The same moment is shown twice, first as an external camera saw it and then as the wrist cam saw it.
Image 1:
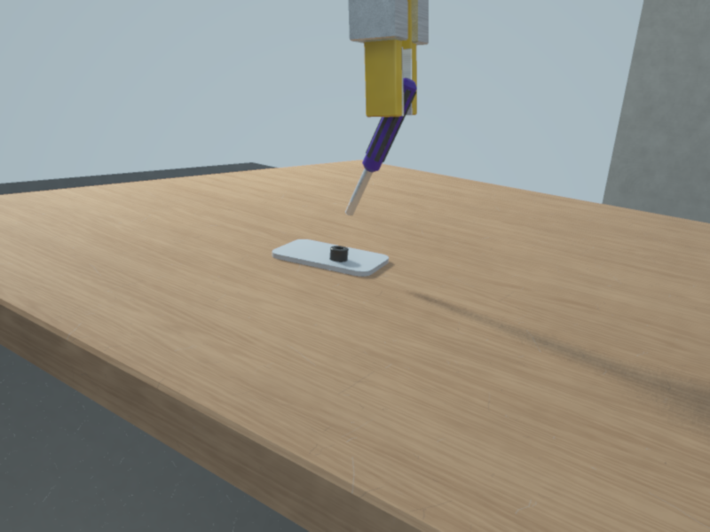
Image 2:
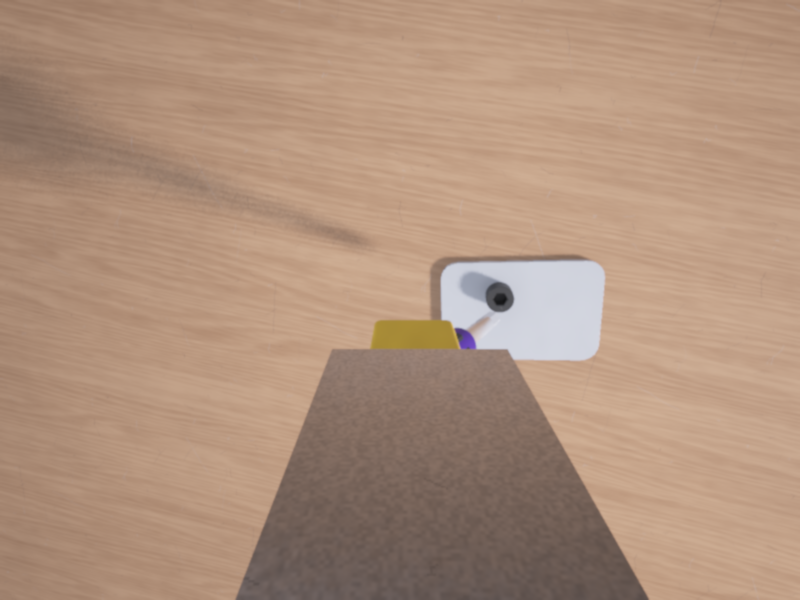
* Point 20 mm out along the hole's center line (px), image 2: (503, 312)
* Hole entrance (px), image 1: (339, 247)
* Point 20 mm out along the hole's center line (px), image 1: (341, 222)
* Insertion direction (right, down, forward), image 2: [0.14, -0.30, 0.94]
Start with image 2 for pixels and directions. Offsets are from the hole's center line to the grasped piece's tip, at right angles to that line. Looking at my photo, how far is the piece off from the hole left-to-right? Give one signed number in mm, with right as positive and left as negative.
-5.1 mm
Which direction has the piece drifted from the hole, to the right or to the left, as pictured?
It has drifted to the left.
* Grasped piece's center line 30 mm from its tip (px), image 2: (469, 337)
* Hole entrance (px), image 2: (500, 299)
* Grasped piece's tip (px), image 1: (348, 213)
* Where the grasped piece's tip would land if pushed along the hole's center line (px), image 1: (345, 249)
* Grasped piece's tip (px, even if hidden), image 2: (493, 317)
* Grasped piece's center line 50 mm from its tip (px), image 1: (376, 154)
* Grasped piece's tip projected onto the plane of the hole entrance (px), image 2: (489, 300)
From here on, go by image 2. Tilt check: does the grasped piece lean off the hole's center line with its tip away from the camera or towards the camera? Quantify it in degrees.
Away, 8°
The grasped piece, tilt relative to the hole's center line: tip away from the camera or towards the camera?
Away
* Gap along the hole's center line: 27.1 mm
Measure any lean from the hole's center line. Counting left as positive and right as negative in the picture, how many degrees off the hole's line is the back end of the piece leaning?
20°
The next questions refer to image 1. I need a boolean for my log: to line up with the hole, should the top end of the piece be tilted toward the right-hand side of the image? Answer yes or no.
no
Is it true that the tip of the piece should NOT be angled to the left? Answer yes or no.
yes
